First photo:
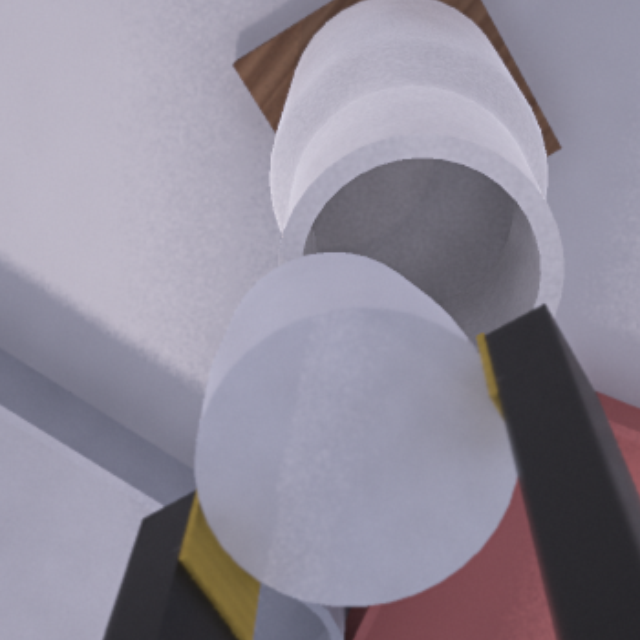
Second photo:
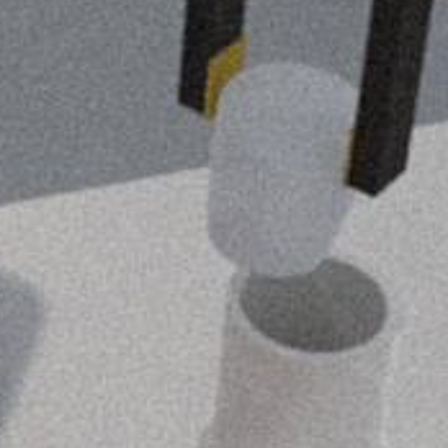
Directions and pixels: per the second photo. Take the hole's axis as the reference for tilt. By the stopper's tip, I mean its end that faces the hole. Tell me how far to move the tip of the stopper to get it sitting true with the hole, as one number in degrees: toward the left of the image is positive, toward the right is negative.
-6°
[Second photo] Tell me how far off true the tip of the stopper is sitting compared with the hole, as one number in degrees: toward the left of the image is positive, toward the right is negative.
6°
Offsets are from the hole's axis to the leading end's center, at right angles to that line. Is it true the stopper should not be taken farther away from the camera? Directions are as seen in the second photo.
Yes
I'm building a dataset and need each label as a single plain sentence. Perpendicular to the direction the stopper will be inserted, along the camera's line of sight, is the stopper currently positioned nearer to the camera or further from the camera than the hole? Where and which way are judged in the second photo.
It is positioned further from the camera.
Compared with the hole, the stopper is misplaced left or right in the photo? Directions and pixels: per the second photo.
Left
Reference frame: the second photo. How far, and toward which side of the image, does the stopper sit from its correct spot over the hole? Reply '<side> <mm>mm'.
left 11.0mm
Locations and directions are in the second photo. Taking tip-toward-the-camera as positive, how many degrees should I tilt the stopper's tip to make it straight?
4 degrees
